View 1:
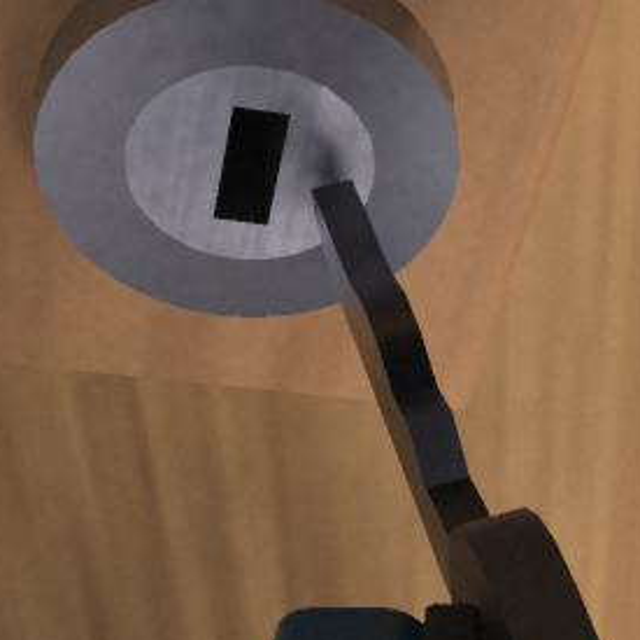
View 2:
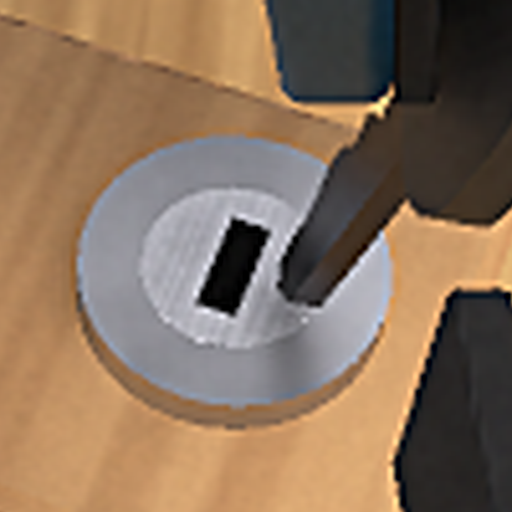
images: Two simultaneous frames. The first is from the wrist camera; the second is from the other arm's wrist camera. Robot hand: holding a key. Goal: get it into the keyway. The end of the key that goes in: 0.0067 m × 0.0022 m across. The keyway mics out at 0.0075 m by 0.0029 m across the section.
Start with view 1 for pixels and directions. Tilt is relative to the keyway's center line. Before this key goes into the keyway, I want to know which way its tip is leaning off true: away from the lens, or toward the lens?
Toward the lens
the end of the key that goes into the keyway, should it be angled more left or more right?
right
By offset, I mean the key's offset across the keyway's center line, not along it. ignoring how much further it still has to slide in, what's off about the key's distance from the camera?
it's too far
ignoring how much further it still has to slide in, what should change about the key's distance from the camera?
make it closer
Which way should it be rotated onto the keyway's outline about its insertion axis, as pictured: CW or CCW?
CW
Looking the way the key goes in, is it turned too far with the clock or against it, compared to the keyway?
Against it
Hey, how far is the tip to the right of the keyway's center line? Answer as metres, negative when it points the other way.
0.0041
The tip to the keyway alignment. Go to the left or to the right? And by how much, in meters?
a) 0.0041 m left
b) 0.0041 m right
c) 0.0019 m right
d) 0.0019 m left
a
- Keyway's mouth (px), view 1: [250, 167]
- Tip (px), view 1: [333, 198]
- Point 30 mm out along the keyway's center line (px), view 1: [273, 638]
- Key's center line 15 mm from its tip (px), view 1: [417, 415]
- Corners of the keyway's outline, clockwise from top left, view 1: [232, 105], [290, 113], [267, 224], [212, 217]
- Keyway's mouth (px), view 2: [233, 266]
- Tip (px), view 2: [293, 278]
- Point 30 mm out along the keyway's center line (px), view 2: [275, 8]
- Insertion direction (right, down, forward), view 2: [0.07, 0.46, 0.88]
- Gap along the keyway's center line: 0.0014 m
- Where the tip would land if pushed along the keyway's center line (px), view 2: [291, 288]
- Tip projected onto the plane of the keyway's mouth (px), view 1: [331, 180]
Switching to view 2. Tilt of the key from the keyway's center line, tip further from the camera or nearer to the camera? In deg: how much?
2 degrees further
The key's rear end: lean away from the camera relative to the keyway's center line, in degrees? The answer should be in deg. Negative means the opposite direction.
-2
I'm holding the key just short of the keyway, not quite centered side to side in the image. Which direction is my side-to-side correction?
Leftward.
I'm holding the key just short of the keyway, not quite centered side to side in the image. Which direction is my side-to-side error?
Rightward.
